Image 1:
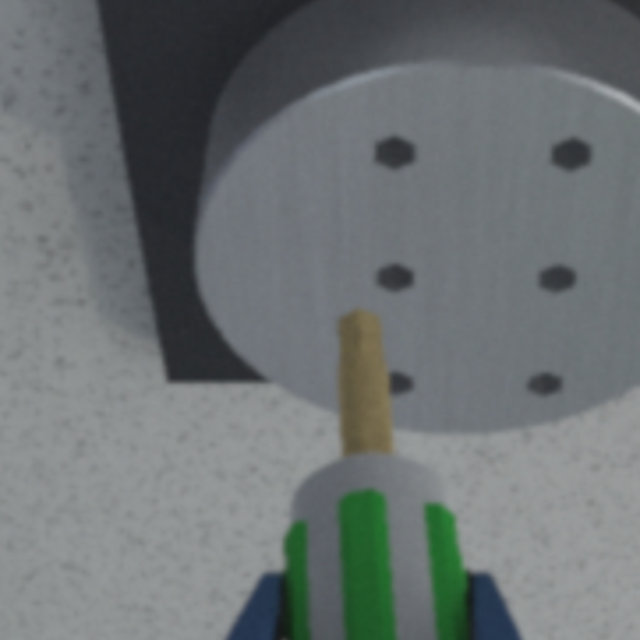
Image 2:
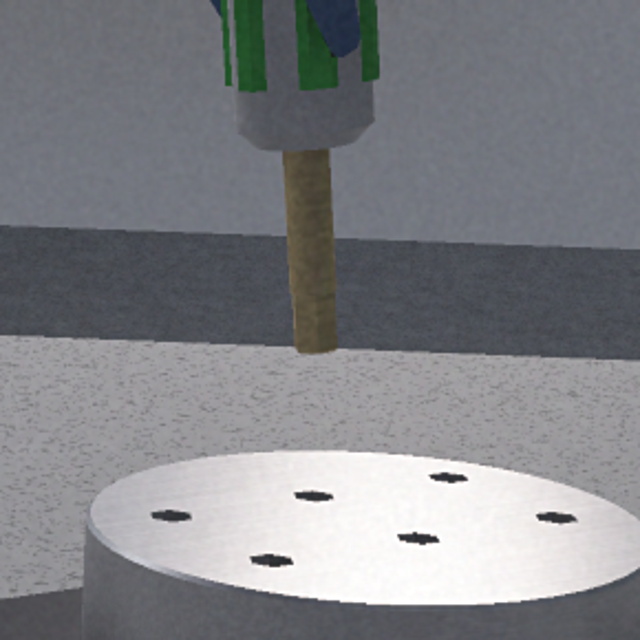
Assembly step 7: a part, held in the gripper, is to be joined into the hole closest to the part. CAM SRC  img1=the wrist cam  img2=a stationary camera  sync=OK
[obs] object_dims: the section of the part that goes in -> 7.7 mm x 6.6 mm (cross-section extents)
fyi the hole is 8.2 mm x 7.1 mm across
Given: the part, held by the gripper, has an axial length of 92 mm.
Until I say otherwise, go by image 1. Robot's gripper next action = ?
Tilt the part's rear end 4° to the left and 5° away from the viewer, pivoting on its tip. Shift the part 5.1 mm to the right and 3.1 mm toward the viewer. Then guide it straight in.
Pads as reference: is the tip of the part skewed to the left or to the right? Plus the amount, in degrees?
4° left
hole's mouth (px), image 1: [394, 153]
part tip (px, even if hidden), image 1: [359, 323]
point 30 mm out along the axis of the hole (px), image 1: [392, 277]
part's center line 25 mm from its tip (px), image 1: [367, 441]
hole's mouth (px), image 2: [271, 560]
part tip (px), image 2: [316, 350]
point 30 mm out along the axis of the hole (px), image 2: [281, 388]
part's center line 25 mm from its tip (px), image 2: [308, 200]
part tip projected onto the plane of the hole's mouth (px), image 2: [303, 566]
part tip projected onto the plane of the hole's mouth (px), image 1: [364, 165]
